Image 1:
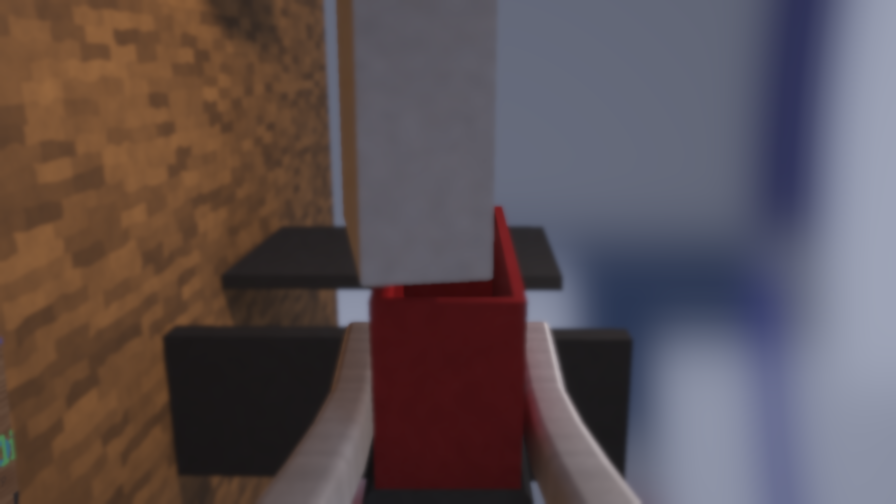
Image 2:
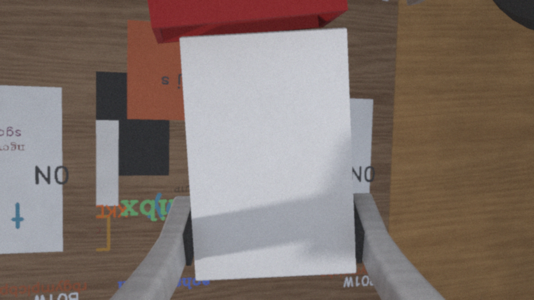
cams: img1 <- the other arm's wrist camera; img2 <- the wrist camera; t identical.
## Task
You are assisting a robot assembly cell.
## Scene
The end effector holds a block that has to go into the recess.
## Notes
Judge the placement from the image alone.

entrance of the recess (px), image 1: [448, 244]
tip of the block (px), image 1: [405, 243]
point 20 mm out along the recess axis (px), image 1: [448, 92]
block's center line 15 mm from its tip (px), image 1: [403, 124]
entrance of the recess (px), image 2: [247, 27]
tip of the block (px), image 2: [263, 37]
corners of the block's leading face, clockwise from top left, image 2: [179, 36], [346, 27], [337, 38], [191, 46]
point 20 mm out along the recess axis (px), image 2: [259, 119]
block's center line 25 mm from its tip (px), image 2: [269, 145]
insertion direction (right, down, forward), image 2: [-0.13, -0.99, -0.09]
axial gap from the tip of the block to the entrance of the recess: 1.5 mm
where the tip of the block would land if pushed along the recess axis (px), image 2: [262, 31]
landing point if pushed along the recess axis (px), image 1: [405, 255]
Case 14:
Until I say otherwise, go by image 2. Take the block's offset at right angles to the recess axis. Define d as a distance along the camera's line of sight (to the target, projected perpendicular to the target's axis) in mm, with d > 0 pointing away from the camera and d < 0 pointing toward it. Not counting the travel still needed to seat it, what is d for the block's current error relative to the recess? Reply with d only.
6.1
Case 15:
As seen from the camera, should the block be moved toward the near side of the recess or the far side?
near
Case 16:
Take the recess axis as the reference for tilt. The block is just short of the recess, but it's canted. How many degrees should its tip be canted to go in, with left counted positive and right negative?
+4°
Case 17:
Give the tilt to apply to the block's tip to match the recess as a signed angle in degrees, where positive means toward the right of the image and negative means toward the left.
-4°
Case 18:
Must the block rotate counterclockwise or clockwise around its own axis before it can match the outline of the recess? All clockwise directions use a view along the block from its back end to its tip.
clockwise
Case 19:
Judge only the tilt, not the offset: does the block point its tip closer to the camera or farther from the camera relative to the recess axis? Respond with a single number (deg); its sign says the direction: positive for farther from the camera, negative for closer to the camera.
1
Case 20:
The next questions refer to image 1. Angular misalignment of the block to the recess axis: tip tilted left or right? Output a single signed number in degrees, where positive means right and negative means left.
0
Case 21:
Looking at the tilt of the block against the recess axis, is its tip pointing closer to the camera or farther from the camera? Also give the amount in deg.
4 deg closer
